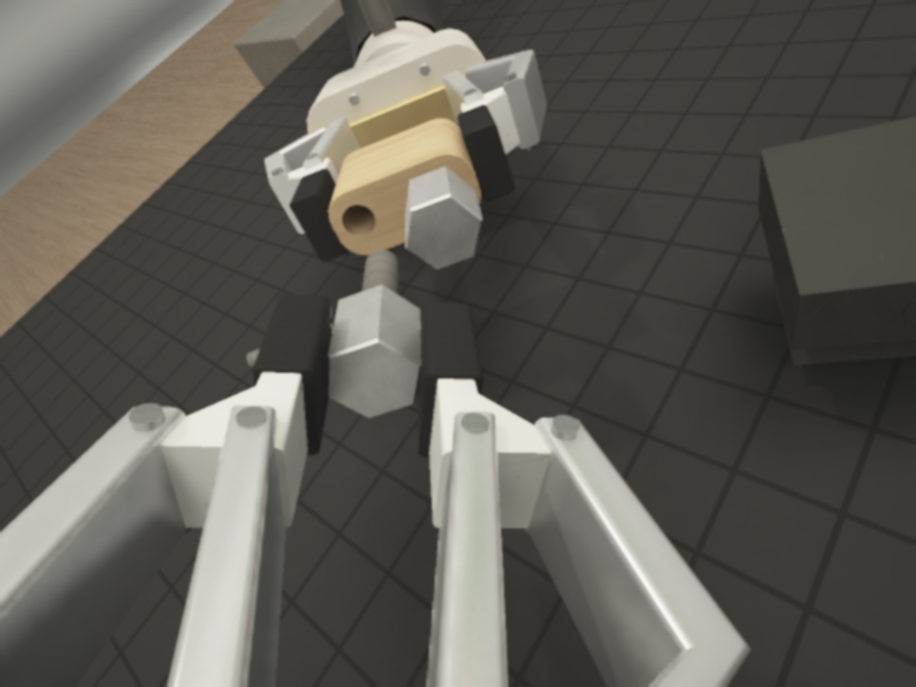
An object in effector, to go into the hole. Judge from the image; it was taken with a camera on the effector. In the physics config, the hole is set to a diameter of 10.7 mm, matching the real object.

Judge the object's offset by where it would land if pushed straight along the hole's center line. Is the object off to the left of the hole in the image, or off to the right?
It's off to the right.
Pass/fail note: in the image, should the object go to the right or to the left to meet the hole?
To the left
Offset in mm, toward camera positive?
-1.8 mm
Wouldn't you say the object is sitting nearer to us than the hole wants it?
No
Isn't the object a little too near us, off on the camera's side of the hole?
No
